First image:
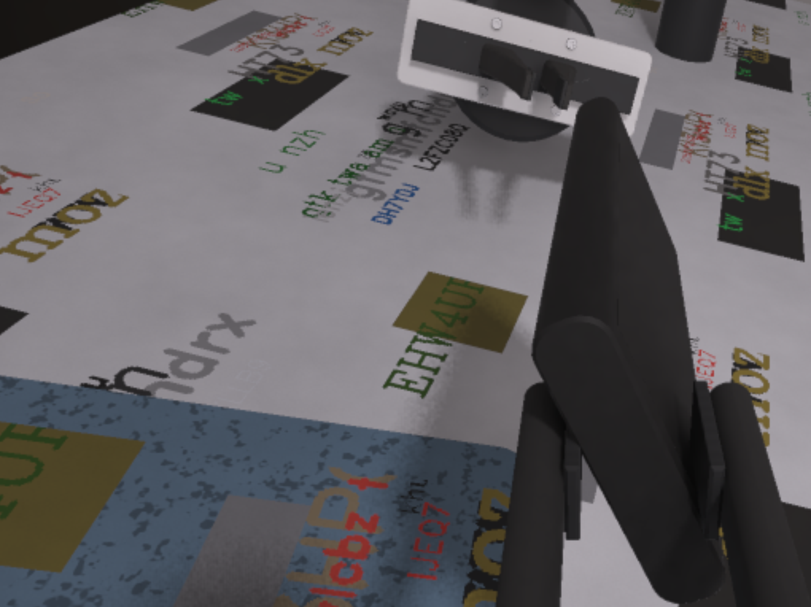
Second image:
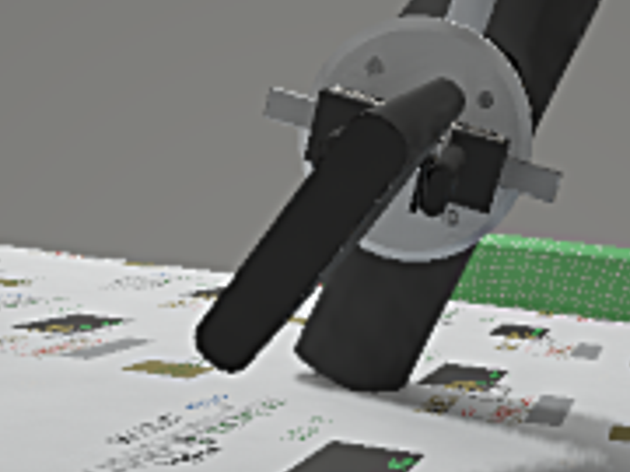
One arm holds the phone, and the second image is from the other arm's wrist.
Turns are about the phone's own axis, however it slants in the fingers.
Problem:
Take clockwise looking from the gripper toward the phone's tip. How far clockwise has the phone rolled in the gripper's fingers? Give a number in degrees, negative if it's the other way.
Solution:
-23
